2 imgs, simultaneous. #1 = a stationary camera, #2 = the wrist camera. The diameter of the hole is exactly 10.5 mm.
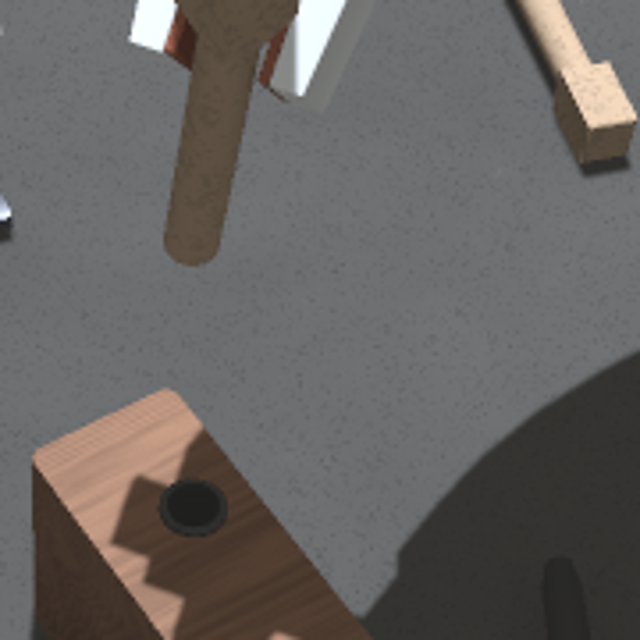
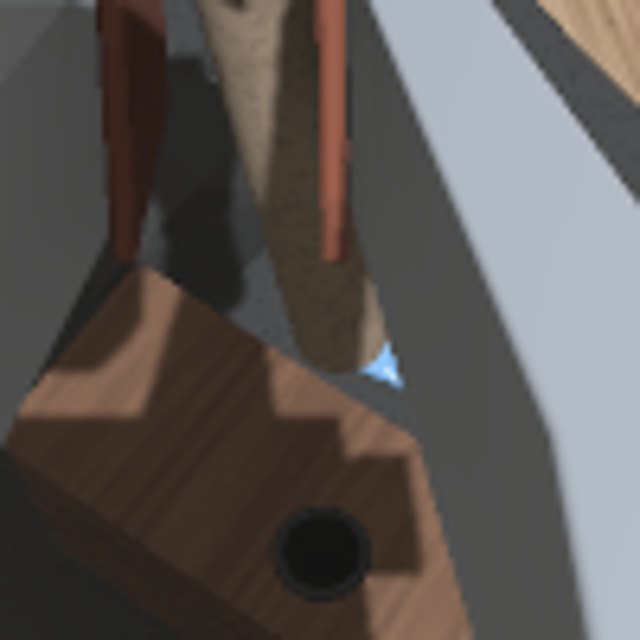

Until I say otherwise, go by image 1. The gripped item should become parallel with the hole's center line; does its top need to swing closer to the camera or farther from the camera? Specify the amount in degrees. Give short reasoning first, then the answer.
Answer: Bottom at (191, 241)
50 mm back along its center line: (223, 69)
If it were straight, that would be at (208, 23)
The difference has a component of 41.0 px closer to the camera
At about 4.68 px/mm, that's 41.0 / 4.68 = 8.8 mm
Its top leans asin(8.8 / 50) = 10° that way, so its bottom points farther from the camera
Final answer: 10° farther
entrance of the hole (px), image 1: (193, 505)
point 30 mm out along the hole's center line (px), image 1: (202, 410)
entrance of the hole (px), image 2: (321, 551)
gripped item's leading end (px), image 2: (342, 331)
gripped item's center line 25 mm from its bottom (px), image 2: (307, 195)
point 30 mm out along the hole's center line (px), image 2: (316, 487)
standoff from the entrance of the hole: 77.1 mm
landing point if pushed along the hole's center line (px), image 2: (350, 536)
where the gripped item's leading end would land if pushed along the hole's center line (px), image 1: (171, 506)
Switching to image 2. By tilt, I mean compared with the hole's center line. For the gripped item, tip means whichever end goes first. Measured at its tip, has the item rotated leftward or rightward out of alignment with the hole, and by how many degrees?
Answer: Rightward, 6°
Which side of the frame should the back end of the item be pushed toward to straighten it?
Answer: Right
